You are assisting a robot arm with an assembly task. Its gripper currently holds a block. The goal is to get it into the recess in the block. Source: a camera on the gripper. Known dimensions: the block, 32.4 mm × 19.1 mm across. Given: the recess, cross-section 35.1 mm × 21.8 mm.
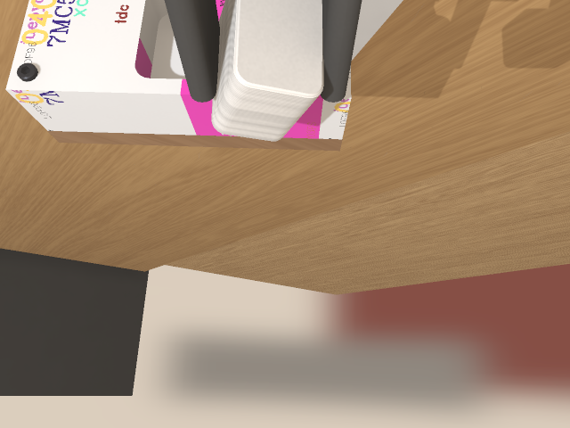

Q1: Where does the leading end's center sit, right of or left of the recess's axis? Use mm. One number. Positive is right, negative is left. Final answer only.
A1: 16.2
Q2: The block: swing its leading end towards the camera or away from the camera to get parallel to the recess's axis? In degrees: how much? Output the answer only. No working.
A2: 10° towards
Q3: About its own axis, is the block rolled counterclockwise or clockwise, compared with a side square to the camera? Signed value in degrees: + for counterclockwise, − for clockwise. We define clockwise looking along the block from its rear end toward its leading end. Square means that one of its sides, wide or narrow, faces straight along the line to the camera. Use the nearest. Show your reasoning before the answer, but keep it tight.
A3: Across its leading end, its midline runs from [216, 73] to [283, 85]
Square to the camera, that would run from [219, 61] to [280, 97]
So it's rolled about 22° counterclockwise
So: 22
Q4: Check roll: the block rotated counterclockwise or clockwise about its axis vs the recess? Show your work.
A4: Across its leading end, its midline runs from [216, 73] to [283, 85]
Matched to the recess, that would run from [216, 72] to [283, 86]
So it's rolled about 2° counterclockwise
So: counterclockwise
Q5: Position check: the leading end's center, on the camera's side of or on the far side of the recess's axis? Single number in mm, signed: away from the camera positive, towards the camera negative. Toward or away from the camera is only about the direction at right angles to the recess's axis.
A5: -30.9
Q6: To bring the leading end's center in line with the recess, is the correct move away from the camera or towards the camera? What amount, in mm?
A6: 30.9 mm away
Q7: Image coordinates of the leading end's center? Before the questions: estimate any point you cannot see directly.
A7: [250, 79]
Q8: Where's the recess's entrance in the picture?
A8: [177, 28]
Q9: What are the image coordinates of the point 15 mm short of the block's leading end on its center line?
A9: [267, 48]
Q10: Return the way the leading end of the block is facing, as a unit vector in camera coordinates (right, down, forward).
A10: [-0.32, 0.21, 0.92]
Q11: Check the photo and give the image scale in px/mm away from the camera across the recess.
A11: 2.7
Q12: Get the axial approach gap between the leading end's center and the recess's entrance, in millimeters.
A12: 11.2
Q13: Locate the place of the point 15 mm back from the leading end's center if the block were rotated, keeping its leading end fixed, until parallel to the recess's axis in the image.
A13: [245, 40]
